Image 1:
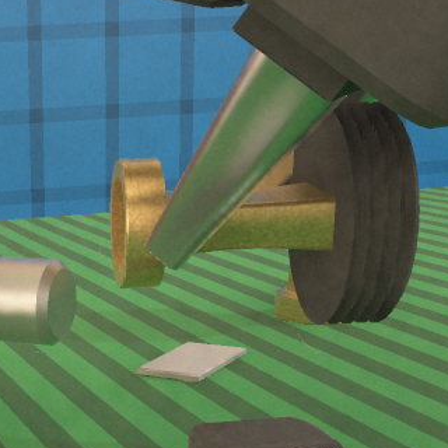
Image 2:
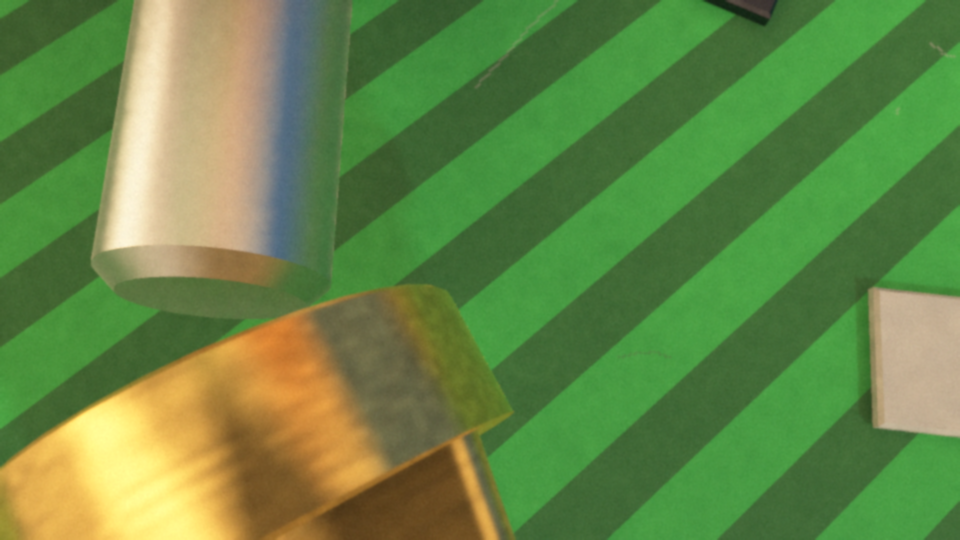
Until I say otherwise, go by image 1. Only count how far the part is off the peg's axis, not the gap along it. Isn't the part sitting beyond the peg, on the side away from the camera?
Yes
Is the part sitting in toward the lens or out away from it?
out
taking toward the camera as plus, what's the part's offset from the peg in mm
-5.0 mm
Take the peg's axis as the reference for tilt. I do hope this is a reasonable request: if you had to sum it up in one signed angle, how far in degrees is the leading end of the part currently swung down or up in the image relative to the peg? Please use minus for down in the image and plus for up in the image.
-5°
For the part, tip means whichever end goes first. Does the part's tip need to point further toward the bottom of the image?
No
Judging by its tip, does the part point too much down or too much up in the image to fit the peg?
down
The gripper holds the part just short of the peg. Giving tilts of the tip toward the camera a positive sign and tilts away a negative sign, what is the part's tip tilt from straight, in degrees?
+29°
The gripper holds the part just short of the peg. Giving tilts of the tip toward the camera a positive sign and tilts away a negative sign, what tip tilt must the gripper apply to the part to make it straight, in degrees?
-29°
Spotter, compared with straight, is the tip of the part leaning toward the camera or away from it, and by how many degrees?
Toward the camera, 29°
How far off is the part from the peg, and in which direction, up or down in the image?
18.8 mm up
